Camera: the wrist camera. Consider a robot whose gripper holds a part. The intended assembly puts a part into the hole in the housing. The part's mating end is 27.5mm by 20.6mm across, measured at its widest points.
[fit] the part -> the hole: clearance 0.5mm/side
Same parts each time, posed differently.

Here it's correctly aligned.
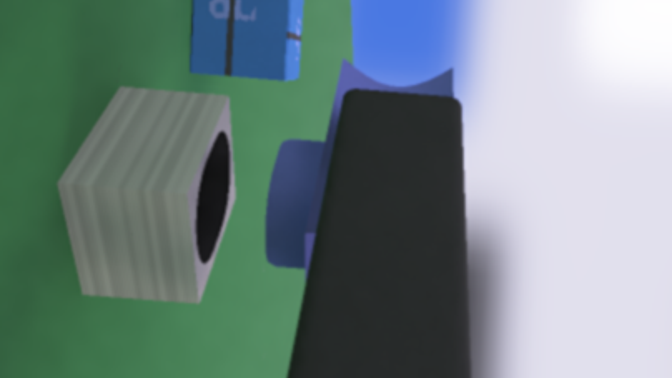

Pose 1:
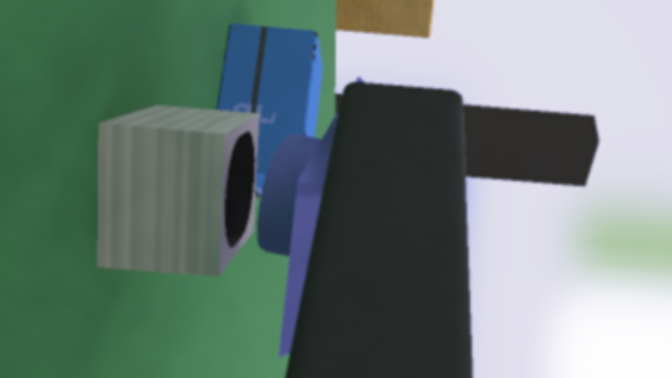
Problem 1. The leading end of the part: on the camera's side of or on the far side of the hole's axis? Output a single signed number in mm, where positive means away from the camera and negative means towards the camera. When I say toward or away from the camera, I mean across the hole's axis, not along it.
0.0
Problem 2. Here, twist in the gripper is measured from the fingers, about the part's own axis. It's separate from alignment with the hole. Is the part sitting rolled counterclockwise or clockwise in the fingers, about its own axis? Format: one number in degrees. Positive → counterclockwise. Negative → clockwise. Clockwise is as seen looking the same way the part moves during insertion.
-12
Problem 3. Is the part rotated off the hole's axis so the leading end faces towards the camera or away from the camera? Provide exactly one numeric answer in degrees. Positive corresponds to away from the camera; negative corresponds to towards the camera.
+3
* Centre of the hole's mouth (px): (240, 188)

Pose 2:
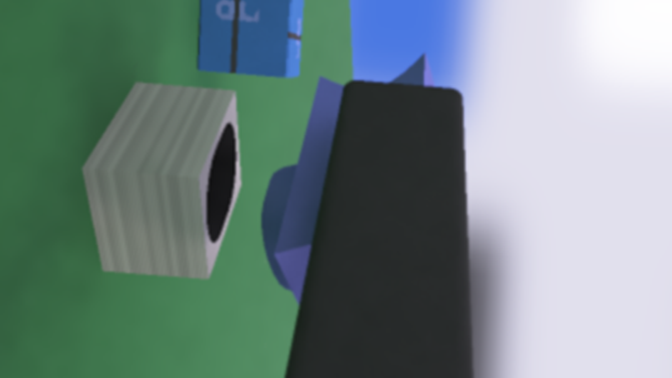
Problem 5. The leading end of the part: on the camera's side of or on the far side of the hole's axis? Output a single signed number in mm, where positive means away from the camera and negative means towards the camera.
-10.8
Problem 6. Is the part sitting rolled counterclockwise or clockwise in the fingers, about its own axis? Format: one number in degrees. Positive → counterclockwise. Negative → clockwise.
0
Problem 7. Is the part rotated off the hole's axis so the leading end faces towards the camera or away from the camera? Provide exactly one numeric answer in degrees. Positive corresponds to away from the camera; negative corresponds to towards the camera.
+12
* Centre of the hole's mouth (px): (222, 181)
